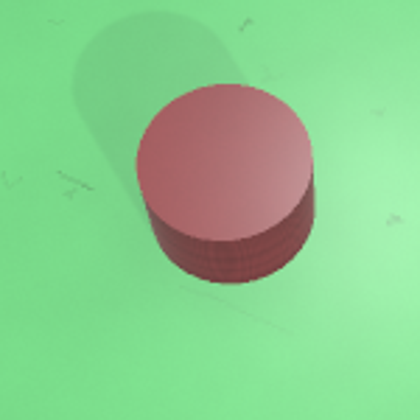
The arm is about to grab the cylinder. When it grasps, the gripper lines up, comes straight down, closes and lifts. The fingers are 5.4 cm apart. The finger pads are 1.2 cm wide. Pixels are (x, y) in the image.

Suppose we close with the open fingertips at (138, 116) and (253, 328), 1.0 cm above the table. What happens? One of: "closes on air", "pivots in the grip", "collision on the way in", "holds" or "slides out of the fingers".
holds
